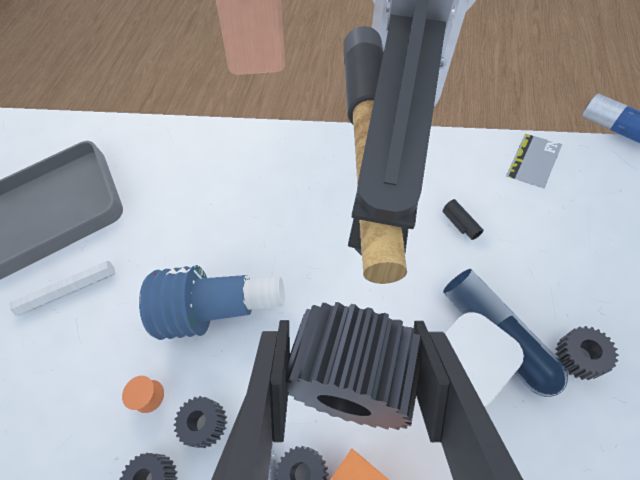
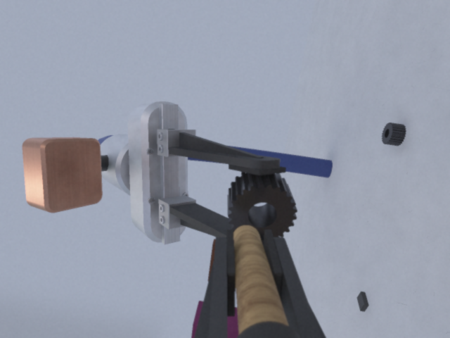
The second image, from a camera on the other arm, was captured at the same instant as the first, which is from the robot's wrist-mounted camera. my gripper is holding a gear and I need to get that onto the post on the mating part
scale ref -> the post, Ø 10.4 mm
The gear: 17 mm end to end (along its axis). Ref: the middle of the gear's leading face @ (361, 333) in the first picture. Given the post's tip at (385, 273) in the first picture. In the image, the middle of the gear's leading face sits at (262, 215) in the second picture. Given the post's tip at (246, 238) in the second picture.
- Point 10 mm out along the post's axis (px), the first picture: (388, 312)
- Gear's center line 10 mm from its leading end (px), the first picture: (351, 374)
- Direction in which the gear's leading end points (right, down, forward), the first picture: [0.28, -0.80, 0.53]
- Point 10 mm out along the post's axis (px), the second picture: (244, 229)
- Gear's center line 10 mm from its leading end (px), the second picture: (260, 202)
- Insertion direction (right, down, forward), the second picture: [0.00, 0.14, -0.99]
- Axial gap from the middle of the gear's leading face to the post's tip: 11.9 mm
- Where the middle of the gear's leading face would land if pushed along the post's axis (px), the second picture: (266, 224)
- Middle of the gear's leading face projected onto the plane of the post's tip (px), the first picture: (359, 288)
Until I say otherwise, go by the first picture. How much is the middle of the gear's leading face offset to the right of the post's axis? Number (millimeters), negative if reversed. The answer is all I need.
-6.5
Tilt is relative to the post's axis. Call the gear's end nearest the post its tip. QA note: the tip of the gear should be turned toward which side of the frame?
Left
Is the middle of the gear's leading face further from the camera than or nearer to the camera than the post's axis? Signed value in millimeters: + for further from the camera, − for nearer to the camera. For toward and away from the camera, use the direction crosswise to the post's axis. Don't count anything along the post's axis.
+6.7
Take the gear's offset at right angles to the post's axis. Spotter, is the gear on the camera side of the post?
No
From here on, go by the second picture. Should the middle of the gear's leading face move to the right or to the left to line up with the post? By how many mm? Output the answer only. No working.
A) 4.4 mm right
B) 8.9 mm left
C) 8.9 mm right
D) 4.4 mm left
B
